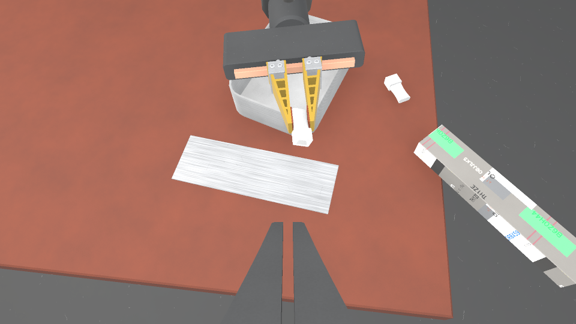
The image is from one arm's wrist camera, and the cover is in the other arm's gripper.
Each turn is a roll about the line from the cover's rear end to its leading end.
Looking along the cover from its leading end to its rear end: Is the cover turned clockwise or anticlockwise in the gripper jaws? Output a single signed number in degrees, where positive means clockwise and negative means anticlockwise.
23.5
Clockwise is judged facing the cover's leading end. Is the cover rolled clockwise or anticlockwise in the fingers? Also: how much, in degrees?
clockwise, 23.5°
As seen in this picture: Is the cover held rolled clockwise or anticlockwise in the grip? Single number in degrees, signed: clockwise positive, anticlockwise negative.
23.5
